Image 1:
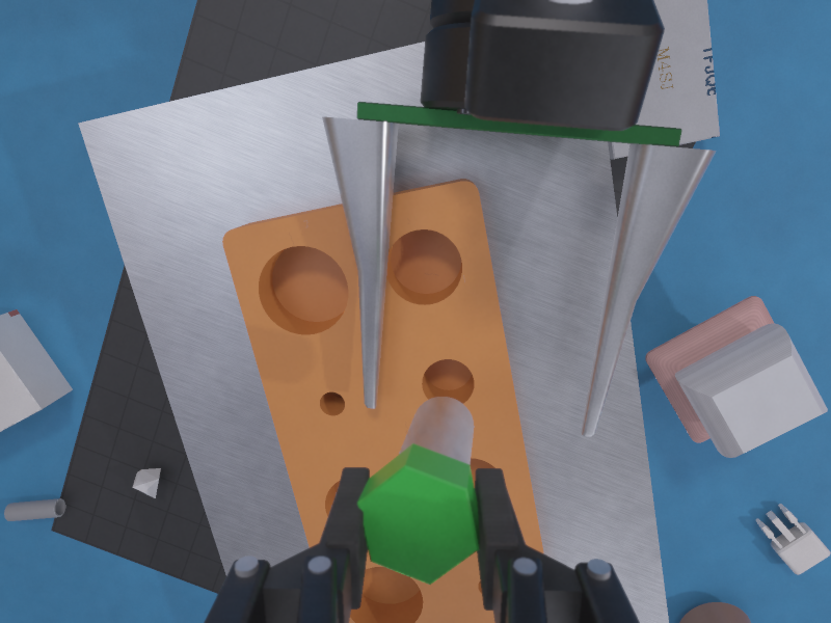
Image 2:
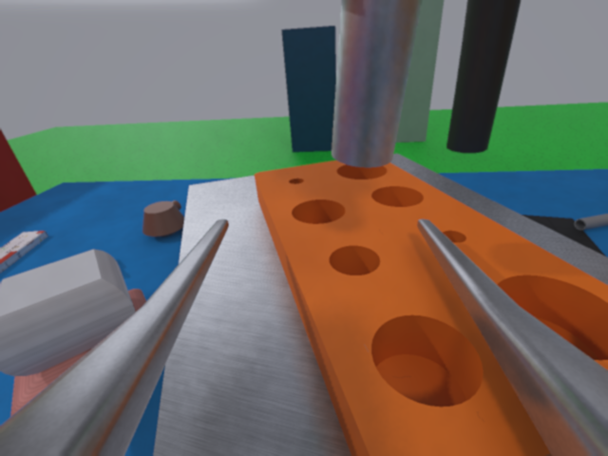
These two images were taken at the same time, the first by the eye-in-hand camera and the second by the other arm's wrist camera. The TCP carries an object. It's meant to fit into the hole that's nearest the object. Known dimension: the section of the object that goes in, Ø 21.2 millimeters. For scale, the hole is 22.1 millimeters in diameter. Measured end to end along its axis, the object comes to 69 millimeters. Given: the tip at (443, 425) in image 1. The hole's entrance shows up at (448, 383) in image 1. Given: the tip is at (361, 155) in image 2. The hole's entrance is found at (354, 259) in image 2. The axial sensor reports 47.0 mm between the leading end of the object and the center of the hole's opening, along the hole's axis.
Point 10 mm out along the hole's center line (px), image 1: (447, 393)
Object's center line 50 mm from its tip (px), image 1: (426, 490)
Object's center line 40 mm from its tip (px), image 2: (379, 16)
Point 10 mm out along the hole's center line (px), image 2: (354, 240)
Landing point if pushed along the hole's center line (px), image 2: (358, 263)
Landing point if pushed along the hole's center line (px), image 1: (444, 377)
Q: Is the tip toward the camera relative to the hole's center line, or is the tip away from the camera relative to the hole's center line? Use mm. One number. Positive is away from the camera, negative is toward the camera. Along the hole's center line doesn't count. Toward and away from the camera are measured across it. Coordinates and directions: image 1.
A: -2.9
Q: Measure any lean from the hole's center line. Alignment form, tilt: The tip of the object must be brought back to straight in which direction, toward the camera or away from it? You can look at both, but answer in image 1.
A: The tip must be brought back 5.2° toward the camera.
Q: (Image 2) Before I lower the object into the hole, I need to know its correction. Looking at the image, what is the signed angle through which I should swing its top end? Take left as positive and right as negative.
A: 5.3°
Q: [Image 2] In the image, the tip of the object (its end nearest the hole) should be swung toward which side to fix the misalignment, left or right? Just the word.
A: right
